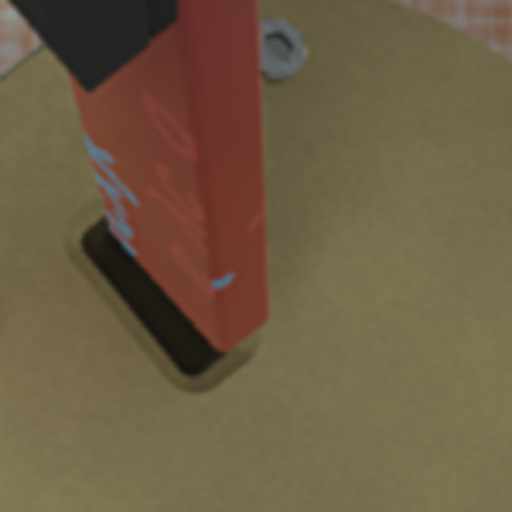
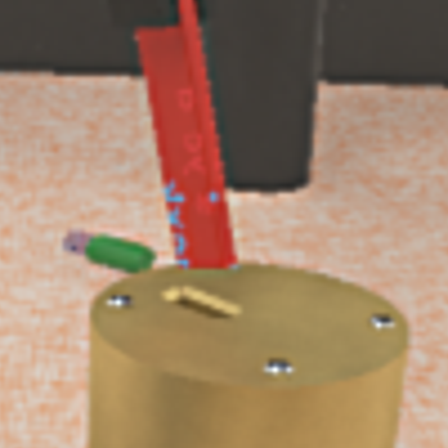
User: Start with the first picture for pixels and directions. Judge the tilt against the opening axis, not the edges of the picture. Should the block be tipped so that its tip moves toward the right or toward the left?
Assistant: Its tip should move toward the left.
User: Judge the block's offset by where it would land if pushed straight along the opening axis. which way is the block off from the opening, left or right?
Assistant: right
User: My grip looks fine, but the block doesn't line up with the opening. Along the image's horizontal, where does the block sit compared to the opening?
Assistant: To the right of it.
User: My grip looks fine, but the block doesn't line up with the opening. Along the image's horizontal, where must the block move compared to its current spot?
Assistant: To the left of it.
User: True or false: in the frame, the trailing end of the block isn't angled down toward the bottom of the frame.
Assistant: True
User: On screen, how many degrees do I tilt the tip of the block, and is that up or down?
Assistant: 11°, up
